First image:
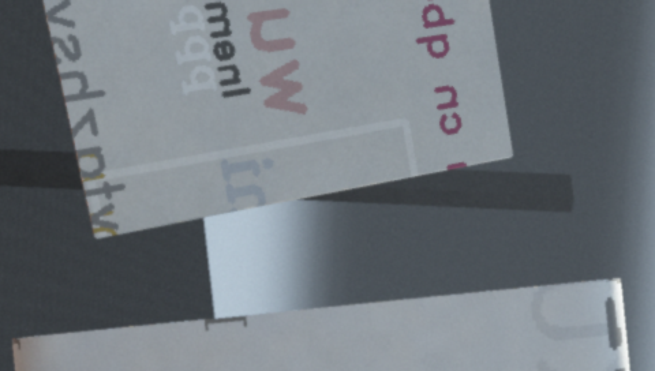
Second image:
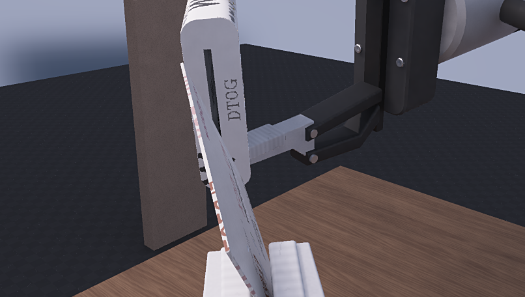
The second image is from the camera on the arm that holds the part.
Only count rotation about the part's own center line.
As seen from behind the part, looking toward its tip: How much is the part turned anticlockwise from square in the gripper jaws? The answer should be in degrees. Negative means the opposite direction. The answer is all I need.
17

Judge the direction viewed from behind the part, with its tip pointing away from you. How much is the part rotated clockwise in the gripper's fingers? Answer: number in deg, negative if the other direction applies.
-17

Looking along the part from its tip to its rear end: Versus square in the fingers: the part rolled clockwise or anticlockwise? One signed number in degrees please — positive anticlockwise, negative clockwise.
-17

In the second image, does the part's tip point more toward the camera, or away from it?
away
